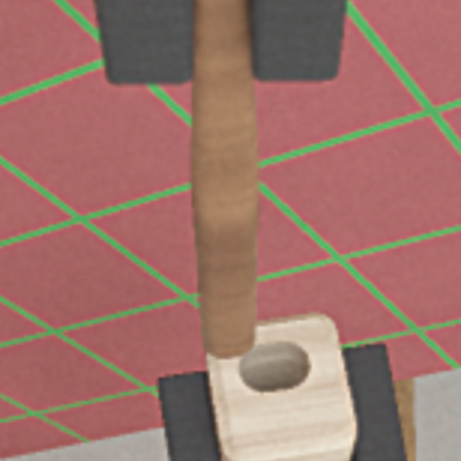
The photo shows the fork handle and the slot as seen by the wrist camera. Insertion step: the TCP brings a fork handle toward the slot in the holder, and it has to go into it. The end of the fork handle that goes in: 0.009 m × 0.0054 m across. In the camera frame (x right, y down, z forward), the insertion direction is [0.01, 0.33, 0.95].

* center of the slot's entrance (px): [274, 366]
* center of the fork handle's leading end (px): [228, 349]
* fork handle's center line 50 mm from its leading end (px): [225, 201]
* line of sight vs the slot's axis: 22.7°
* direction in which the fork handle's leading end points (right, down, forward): [0.01, 0.33, 0.95]
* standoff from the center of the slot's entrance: 0.0114 m
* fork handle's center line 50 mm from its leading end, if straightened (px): [225, 201]
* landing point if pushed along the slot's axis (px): [229, 375]
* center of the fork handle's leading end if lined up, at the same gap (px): [276, 341]

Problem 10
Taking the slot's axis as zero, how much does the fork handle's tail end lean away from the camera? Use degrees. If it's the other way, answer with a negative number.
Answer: 0.0

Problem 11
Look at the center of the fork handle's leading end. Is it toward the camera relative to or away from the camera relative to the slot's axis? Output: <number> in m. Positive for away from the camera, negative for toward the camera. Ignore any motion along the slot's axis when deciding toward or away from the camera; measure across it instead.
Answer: -0.0018

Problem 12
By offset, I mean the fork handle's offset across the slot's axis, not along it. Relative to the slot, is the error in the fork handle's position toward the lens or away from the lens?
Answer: Toward the lens

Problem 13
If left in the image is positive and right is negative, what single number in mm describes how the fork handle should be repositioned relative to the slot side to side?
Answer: -8.0 mm

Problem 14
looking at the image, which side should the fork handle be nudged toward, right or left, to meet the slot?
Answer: right
